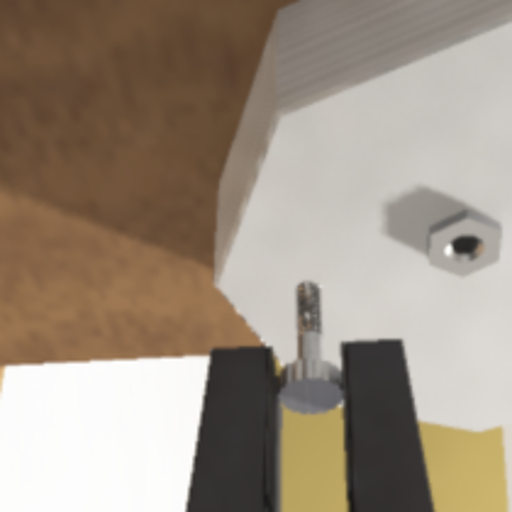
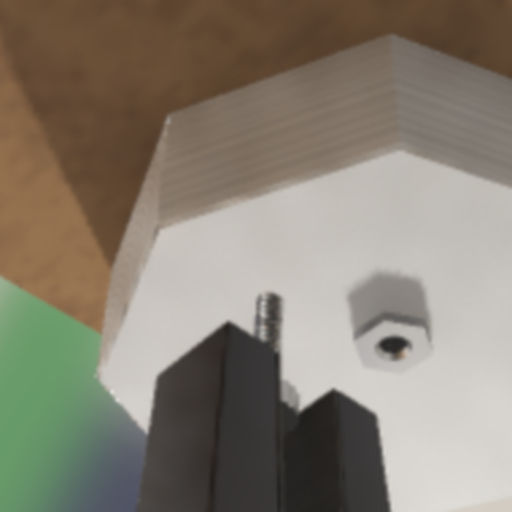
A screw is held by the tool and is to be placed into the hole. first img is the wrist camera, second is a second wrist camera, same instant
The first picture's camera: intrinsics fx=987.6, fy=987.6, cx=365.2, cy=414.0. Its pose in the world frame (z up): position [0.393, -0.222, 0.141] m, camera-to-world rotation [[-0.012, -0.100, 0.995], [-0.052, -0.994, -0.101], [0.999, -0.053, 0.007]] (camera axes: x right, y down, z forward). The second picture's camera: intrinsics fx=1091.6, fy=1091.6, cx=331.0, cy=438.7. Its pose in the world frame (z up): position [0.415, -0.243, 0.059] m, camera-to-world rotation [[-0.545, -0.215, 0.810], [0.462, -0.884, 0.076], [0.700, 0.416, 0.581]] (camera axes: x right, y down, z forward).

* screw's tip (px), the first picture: (308,288)
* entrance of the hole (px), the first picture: (465,248)
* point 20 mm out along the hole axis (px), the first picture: (479,345)
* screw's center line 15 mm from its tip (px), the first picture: (310,366)
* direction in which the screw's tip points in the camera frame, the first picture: [-0.05, -0.84, 0.55]
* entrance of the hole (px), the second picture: (393,348)
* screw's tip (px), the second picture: (270,300)
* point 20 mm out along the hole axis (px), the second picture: (400,451)
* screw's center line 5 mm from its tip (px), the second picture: (268,327)
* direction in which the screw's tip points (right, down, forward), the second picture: [0.02, -0.82, 0.57]
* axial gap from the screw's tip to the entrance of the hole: 5.6 mm
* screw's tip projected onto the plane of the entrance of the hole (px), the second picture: (271,272)
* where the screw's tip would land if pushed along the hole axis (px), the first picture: (308,262)
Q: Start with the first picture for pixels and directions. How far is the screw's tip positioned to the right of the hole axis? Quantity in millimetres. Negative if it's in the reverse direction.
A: -25.0
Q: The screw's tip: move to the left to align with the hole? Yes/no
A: no
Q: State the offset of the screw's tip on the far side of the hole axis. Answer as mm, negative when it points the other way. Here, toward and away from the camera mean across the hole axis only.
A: 0.1
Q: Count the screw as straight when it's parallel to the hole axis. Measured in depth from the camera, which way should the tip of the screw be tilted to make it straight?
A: Away from the camera
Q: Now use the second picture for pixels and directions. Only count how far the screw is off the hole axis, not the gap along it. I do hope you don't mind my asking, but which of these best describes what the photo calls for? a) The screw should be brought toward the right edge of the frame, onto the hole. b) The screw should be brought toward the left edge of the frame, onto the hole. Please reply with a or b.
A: a
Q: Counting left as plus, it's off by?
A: 18.1 mm
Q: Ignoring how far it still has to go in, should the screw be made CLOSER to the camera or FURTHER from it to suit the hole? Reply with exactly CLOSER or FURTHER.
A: FURTHER
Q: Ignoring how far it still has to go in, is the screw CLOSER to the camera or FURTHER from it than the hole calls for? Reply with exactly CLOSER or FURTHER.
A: CLOSER
